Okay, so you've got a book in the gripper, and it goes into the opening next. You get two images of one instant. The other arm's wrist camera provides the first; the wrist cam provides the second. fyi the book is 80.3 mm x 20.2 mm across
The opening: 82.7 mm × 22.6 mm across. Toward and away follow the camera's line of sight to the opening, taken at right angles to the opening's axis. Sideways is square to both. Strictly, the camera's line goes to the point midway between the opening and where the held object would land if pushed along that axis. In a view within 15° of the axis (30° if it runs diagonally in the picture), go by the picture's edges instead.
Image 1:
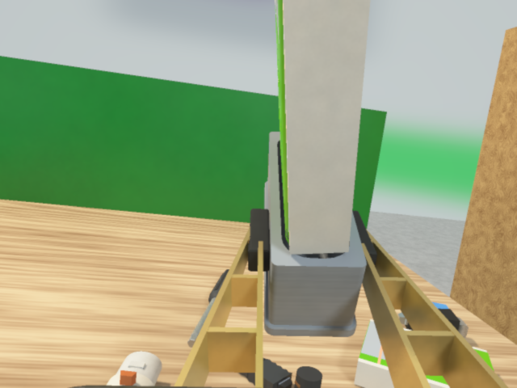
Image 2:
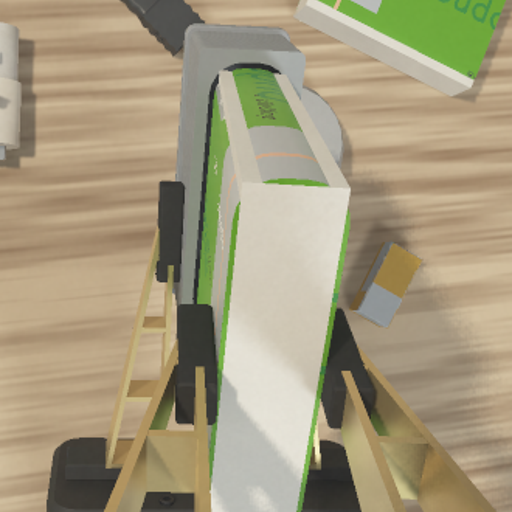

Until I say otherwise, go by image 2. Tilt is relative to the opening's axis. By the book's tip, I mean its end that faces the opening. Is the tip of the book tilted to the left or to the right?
The tip is tilted to the right.

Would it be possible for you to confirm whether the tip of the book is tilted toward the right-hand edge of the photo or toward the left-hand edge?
It is tilted toward the right-hand edge.

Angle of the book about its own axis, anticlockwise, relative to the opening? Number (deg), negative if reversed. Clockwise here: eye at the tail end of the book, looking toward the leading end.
0

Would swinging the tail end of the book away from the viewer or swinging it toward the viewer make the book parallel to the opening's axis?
away

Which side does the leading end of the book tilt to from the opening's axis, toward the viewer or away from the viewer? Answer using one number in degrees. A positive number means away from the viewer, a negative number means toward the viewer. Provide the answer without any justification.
2

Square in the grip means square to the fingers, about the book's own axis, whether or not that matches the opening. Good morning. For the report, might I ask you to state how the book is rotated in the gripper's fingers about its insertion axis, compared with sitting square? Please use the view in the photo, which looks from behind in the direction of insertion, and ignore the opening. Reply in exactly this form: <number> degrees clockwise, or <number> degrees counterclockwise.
2 degrees clockwise

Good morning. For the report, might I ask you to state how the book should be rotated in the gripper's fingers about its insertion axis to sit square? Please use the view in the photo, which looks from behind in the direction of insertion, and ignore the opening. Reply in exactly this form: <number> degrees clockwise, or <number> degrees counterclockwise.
2 degrees counterclockwise
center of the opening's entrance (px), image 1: x=307, y=184
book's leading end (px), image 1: x=308, y=182
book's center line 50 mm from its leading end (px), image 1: x=309, y=52
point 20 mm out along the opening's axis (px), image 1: x=312, y=138
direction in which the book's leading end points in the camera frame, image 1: [0.06, 0.81, 0.58]
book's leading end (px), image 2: x=239, y=206
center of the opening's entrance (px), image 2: x=238, y=204
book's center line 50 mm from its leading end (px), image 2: x=252, y=279
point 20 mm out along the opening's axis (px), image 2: x=248, y=230
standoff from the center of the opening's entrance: 1.1 mm
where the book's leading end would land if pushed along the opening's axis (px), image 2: x=238, y=204
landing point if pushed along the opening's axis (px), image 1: x=308, y=184

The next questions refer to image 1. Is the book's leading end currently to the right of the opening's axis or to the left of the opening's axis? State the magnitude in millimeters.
right, 0.2 mm

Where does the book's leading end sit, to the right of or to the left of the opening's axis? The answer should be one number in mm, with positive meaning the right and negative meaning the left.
0.2
